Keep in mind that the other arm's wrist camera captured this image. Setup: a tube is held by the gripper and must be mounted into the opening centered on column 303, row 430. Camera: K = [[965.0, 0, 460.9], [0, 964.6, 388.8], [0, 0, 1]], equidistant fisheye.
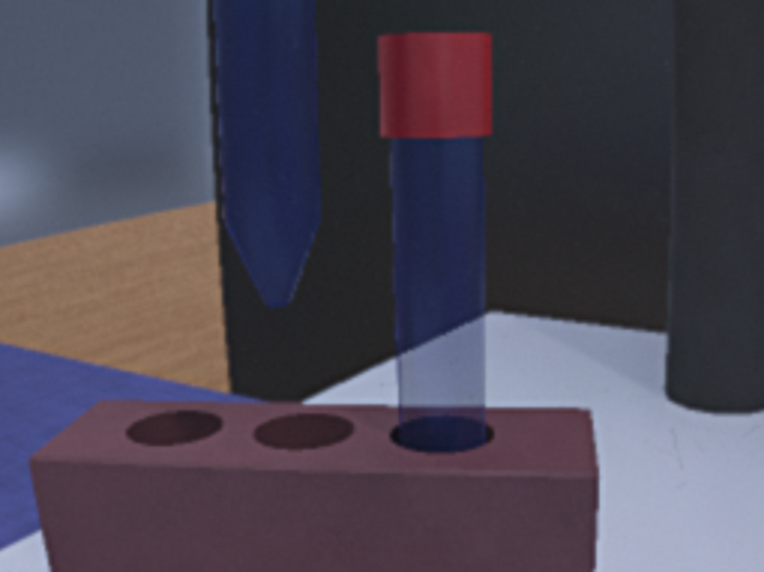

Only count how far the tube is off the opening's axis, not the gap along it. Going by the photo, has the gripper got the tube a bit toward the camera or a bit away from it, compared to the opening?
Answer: A bit toward the camera, 13 mm.
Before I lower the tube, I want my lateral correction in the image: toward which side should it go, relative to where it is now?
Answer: The right.
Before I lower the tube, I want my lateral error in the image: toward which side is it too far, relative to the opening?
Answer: The left.
